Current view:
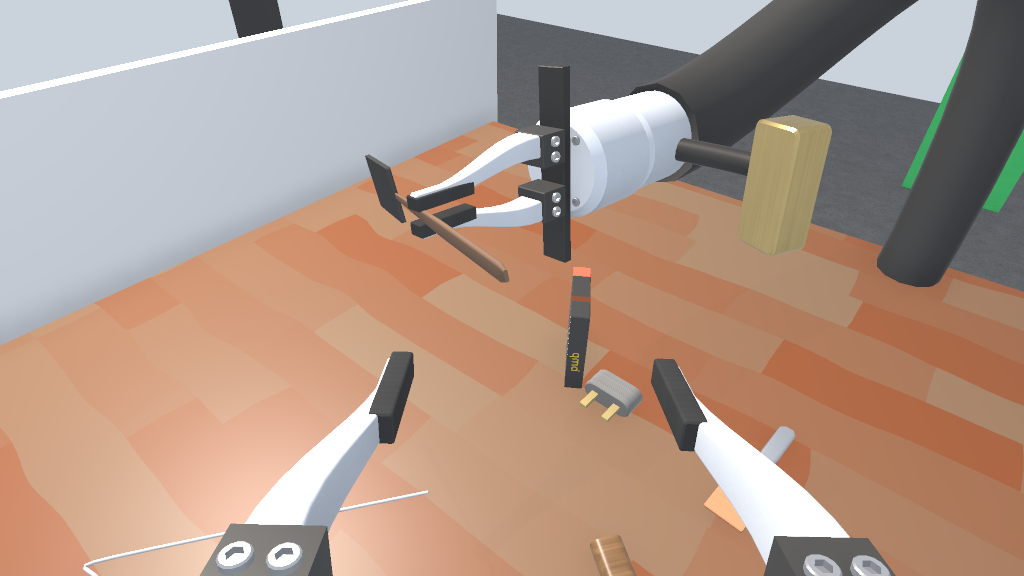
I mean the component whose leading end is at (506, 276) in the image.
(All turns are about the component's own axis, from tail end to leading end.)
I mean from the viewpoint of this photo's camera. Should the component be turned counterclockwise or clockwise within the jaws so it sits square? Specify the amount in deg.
Clockwise, 7.5°
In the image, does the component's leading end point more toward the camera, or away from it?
Toward
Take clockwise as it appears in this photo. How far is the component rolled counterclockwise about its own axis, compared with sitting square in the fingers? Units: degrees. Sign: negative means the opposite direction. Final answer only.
7.5
